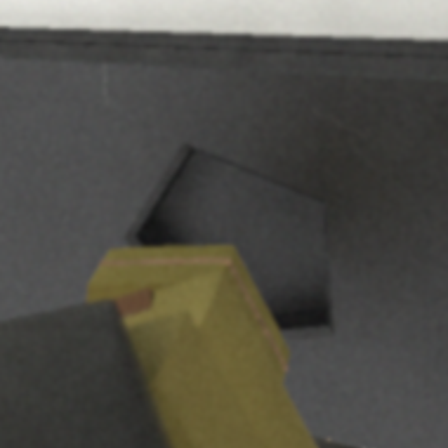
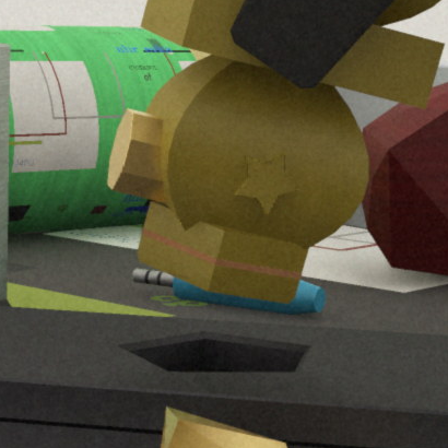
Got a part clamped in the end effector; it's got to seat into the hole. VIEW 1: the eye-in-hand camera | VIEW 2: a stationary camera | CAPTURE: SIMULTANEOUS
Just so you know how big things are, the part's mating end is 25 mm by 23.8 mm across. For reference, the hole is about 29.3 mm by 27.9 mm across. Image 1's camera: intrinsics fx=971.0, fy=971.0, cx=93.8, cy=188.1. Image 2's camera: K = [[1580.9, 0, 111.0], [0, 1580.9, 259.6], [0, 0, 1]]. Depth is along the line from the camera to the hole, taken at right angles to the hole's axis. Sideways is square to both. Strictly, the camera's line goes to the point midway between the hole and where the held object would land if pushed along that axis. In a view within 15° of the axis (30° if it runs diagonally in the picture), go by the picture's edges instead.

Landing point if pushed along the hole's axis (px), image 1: (228, 269)
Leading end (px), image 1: (187, 318)
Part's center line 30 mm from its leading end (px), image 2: (268, 90)
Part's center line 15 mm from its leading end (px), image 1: (155, 391)
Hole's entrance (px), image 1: (231, 255)
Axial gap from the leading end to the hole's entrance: 12 mm
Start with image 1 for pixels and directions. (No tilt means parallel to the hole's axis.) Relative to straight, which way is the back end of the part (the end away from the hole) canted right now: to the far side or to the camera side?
Camera side
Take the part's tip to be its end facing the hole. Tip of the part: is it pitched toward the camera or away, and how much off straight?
Away, 9°
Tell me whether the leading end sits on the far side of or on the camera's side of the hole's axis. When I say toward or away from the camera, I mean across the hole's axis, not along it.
Far side
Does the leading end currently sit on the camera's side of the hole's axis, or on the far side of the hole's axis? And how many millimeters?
Far side, 2 mm
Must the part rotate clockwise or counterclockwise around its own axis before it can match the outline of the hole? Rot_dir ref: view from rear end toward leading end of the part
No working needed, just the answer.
Clockwise
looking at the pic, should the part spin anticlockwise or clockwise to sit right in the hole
clockwise
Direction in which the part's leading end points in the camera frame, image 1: [0.32, -0.43, 0.85]
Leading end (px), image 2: (215, 278)
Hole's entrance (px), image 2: (219, 352)
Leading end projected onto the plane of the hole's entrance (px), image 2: (213, 355)
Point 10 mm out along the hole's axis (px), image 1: (197, 294)
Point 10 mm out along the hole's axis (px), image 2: (221, 289)
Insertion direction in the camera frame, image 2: [-0.02, 0.99, 0.16]
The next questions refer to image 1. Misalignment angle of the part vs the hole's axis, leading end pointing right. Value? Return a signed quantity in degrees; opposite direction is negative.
-10
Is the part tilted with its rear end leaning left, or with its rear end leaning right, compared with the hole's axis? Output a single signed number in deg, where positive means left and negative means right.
-10
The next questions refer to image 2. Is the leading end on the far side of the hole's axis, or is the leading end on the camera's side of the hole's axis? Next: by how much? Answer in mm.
Camera's side, 2 mm
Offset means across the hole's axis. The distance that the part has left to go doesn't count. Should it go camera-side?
No.
